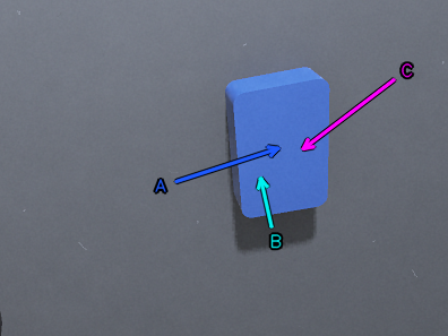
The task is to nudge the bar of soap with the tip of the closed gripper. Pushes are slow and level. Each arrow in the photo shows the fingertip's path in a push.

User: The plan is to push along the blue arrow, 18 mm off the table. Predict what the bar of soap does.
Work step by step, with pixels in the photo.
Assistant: The push goes from (176, 181) to (278, 148).
In the photo, it goes mostly right.
The center of mass is at (277, 145). Projected to the push's height, it's at (279, 149).
The push's line passes through the center of mass.
Pushing right, through the center of mass, slides it with almost no turn.
Answer: It slides along with almost no turn.
